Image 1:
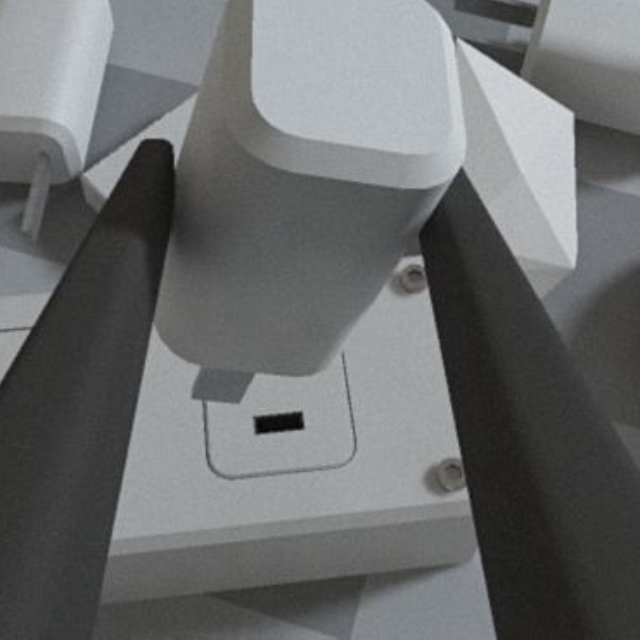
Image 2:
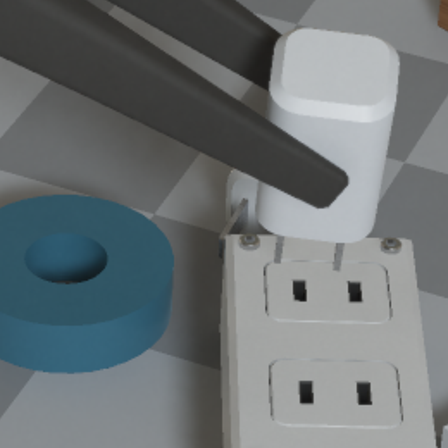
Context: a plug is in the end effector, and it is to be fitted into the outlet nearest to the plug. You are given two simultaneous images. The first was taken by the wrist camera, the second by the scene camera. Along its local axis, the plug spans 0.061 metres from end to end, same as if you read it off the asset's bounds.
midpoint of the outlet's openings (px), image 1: (274, 384)
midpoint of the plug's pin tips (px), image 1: (216, 352)
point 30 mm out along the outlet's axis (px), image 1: (271, 297)
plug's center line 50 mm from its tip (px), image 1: (319, 126)
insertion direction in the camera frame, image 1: [0.00, 0.58, 0.81]
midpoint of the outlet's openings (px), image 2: (335, 392)
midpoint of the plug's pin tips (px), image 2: (307, 256)
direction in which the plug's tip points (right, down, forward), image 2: [-0.06, 0.58, 0.81]
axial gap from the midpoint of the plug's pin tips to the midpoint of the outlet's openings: 31 mm
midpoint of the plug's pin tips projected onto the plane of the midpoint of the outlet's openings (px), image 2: (298, 368)
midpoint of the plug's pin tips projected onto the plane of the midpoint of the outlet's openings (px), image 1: (227, 436)
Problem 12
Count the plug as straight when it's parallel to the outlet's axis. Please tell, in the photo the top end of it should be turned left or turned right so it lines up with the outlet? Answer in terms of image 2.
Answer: left
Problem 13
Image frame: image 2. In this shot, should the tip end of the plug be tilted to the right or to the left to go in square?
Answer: It should be tilted to the right.
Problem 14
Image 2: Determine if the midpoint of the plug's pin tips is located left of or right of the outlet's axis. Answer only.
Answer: left
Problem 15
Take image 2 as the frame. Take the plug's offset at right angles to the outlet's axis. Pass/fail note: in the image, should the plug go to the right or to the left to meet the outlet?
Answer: To the right
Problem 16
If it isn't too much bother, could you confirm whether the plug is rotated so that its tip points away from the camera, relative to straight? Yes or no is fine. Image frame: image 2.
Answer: Yes
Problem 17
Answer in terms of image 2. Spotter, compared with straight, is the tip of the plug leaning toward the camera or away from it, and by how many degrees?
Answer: Away from the camera, 15°
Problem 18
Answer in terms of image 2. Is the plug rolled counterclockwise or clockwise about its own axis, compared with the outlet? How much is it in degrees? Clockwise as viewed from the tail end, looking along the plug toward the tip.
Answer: clockwise, 6 deg
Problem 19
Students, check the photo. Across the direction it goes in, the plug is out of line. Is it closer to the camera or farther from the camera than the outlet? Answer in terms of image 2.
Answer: Farther
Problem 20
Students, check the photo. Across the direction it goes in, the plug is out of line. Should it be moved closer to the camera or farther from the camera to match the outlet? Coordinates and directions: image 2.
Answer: Closer
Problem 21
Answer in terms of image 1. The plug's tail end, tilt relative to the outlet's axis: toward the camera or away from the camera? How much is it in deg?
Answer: away, 1 deg
